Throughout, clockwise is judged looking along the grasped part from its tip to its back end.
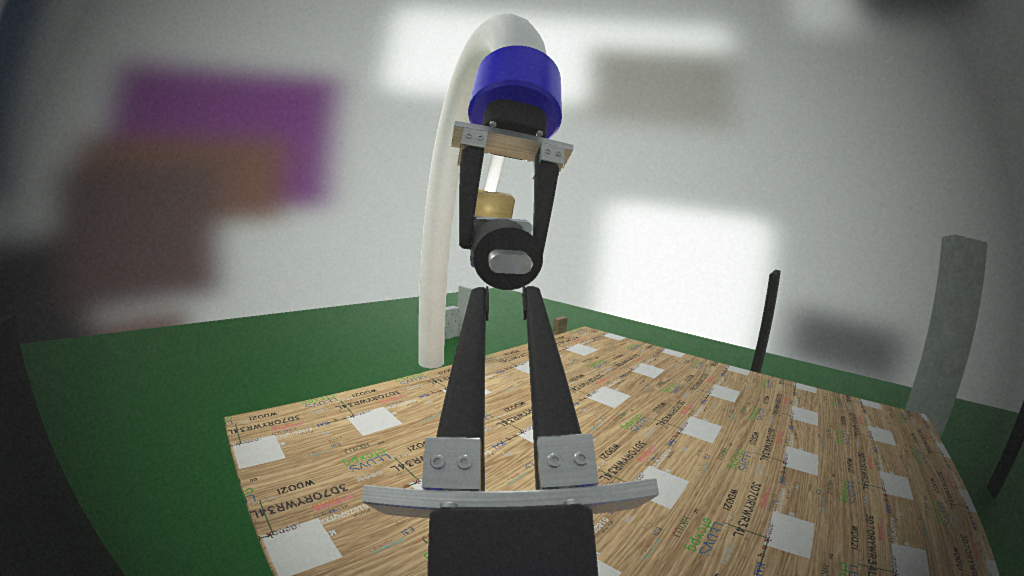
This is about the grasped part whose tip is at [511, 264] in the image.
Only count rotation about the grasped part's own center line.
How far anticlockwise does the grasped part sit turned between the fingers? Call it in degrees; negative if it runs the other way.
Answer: 6
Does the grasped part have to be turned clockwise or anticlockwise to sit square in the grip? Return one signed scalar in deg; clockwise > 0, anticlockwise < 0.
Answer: 6
